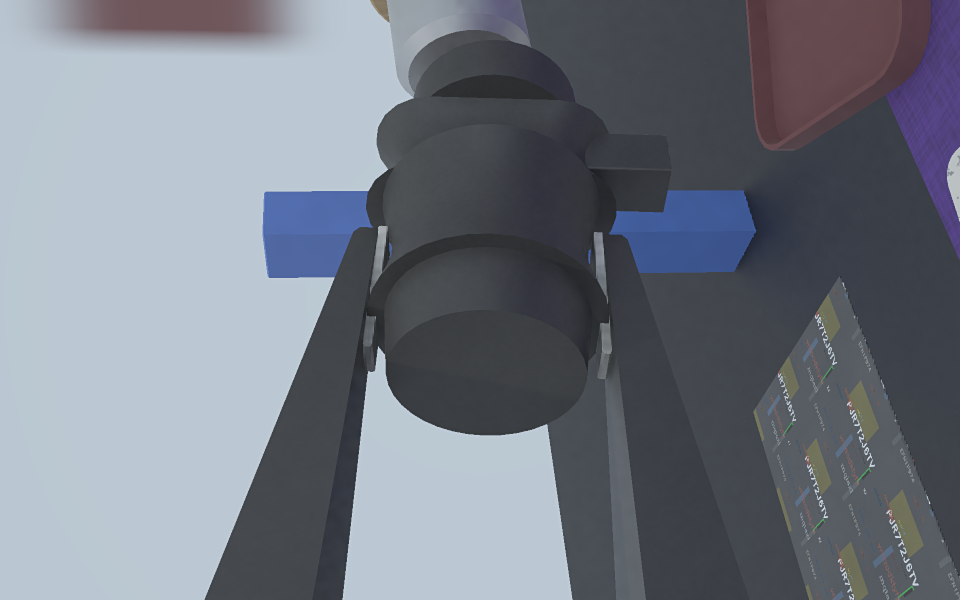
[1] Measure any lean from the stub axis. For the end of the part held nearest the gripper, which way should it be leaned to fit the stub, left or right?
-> right
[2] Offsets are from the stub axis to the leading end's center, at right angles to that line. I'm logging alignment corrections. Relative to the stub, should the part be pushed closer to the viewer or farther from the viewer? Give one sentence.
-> It should be pushed closer to the viewer.
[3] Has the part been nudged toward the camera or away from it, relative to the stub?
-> Away from it
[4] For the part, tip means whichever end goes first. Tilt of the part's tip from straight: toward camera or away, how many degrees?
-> Away, 16°
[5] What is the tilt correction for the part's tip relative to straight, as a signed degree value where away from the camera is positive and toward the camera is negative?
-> -16°
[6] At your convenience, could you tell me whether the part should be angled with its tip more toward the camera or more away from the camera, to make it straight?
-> Toward
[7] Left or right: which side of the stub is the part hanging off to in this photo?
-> right
